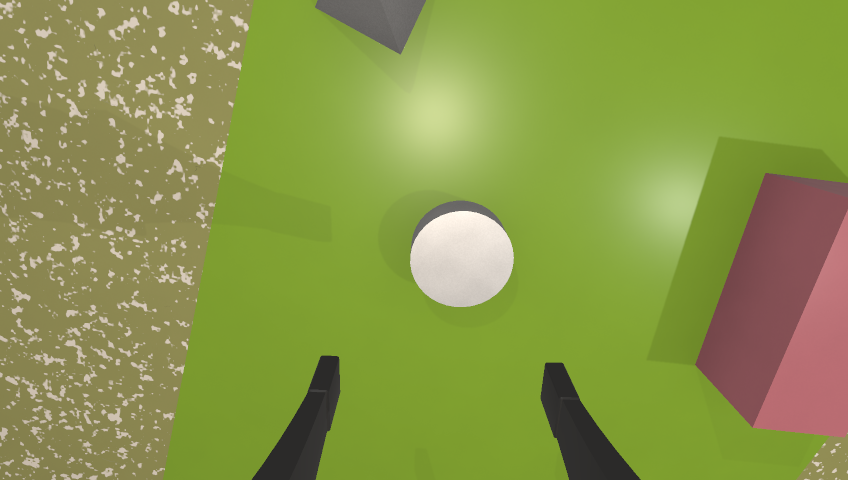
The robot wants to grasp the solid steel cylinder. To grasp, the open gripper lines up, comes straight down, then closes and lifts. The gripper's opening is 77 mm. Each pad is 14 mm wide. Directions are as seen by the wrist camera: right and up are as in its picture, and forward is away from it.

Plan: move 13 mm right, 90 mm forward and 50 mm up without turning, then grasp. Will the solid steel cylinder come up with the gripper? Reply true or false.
true

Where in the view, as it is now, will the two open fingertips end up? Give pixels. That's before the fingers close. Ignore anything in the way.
[391, 242] and [526, 246]

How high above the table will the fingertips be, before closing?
10 mm

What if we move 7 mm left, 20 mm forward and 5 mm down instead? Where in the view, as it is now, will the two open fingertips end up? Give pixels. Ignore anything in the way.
[330, 372] and [512, 377]

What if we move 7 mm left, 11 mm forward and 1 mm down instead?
[328, 368] and [519, 374]

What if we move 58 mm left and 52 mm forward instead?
[240, 344] and [398, 349]

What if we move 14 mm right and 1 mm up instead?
[376, 372] and [578, 378]
